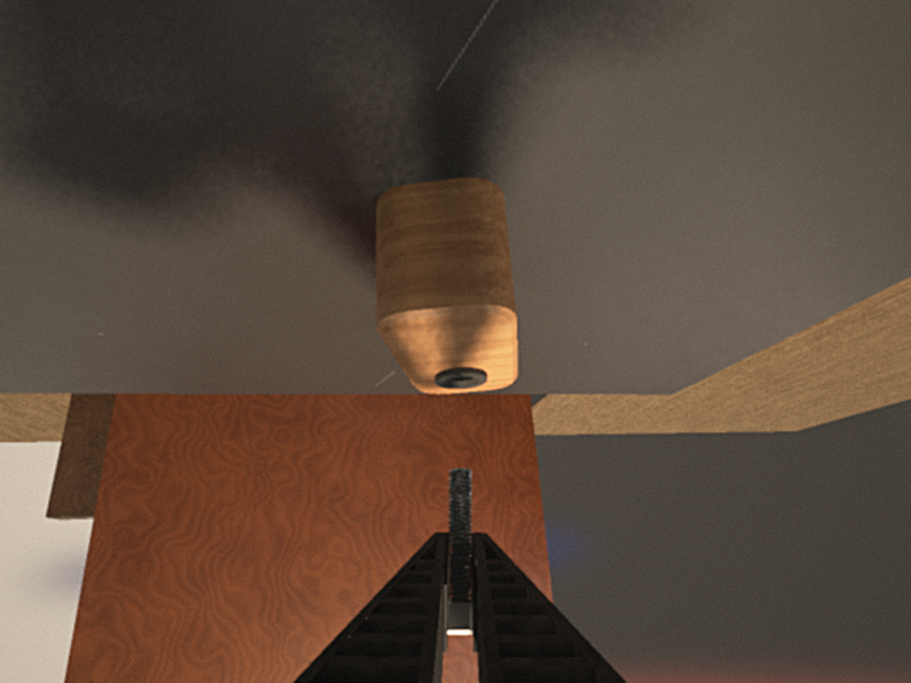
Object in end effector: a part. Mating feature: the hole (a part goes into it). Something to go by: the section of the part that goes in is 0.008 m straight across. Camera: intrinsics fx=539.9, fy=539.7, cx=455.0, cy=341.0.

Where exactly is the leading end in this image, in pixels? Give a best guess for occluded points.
[460, 470]
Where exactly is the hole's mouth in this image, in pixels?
[461, 382]
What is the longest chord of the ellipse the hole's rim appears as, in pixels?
25 px
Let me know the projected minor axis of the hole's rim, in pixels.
7 px
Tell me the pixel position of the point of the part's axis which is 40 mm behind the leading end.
[460, 605]
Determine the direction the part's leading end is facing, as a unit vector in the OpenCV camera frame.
[0.01, -0.87, 0.49]
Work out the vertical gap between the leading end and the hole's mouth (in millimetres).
32 mm
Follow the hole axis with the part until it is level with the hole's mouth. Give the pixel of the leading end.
[455, 379]
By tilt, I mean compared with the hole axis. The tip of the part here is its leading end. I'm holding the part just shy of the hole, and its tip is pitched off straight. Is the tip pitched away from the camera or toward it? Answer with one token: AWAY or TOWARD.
AWAY
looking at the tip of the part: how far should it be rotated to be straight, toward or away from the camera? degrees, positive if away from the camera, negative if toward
-8°
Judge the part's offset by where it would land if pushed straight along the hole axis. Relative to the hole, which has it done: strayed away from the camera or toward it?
toward
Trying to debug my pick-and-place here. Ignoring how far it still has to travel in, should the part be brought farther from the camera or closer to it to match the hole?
Farther
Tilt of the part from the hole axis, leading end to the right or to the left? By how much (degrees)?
right, 3°
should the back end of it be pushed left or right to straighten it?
right
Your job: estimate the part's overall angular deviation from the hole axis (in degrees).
9°
